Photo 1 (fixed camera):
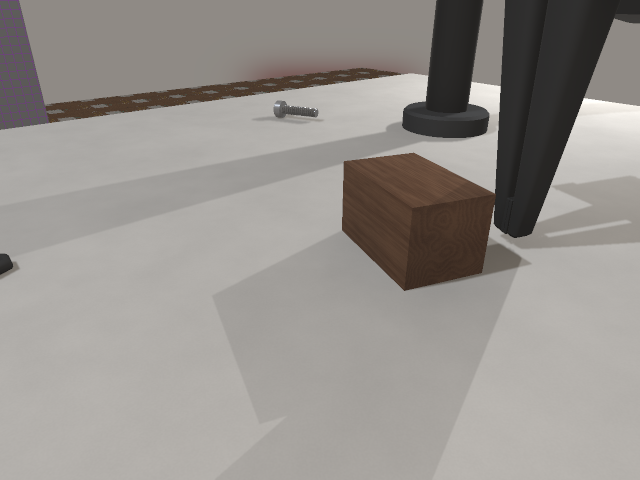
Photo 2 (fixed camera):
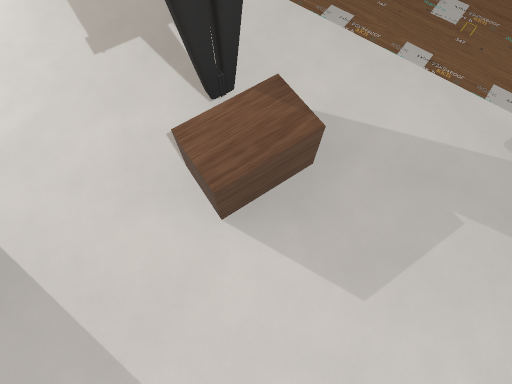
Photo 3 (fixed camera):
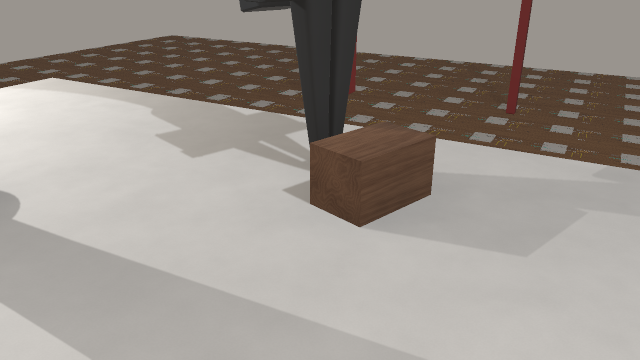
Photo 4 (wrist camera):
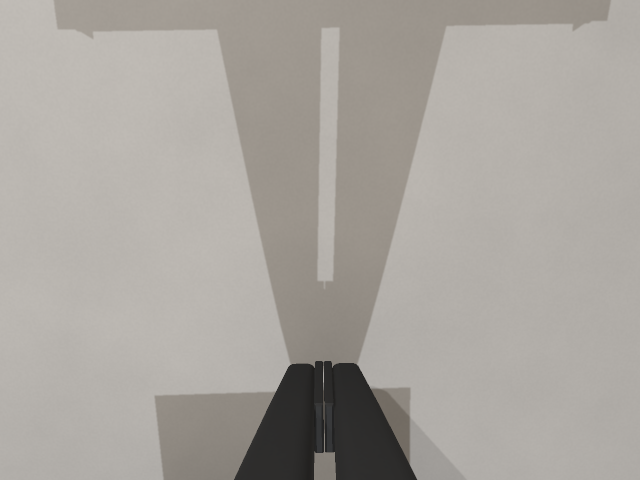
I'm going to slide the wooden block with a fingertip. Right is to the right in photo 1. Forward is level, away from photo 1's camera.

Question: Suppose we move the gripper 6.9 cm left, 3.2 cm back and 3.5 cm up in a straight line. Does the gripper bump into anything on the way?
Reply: Yes
